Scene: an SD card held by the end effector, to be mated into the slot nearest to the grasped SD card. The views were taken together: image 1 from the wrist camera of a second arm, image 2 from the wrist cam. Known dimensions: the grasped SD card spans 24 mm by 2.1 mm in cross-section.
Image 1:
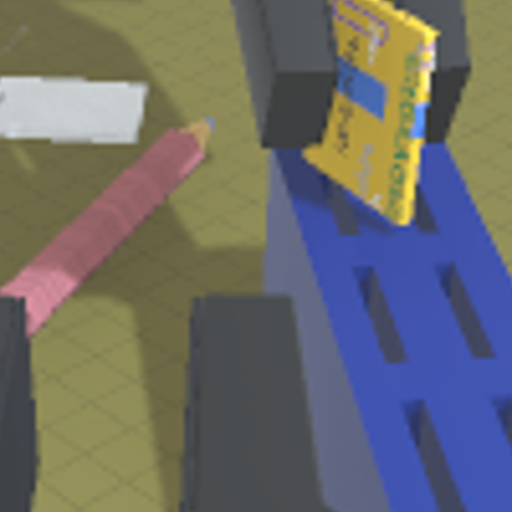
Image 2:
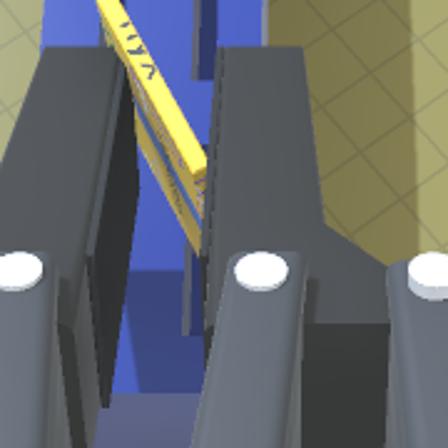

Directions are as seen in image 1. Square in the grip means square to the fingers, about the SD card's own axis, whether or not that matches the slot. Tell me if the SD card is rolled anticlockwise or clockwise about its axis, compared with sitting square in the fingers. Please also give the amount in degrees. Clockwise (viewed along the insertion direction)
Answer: 28° anticlockwise
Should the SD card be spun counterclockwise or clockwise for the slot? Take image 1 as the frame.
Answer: Clockwise
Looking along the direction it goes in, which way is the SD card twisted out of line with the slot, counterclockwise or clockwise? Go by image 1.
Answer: It's twisted 28° counterclockwise out of line.
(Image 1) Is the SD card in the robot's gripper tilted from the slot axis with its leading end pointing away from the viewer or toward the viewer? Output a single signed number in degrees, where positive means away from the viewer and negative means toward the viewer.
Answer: +1
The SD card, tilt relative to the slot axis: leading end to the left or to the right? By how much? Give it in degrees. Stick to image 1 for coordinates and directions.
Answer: 2° left
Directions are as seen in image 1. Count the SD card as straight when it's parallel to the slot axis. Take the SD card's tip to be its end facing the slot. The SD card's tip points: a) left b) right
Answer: a
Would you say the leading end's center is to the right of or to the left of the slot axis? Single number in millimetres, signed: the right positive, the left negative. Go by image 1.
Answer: +2.9
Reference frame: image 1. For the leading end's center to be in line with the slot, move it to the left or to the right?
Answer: left
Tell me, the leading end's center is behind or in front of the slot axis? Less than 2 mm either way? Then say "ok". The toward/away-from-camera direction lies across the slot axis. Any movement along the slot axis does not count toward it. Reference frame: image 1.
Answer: in front
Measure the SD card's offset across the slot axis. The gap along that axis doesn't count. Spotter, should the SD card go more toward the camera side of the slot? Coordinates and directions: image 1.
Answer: No
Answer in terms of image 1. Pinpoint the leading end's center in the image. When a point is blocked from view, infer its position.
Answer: [355, 190]
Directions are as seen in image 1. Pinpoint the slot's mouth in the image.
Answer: [336, 194]
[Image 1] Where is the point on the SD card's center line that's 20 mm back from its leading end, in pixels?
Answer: [368, 74]
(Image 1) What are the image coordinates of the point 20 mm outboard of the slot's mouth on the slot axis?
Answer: [344, 78]
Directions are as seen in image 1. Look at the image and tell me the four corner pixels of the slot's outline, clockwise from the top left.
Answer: [312, 157], [332, 156], [361, 234], [340, 235]
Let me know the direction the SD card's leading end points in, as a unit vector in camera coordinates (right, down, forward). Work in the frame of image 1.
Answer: [-0.07, 0.81, 0.58]
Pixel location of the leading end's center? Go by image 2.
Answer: [179, 204]
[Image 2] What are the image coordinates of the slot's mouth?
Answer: [198, 237]
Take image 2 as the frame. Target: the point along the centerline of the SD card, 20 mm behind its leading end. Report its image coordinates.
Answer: [162, 129]
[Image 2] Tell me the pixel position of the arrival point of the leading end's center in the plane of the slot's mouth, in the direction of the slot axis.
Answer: [180, 211]
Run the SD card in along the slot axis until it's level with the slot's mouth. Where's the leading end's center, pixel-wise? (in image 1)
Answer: [354, 204]
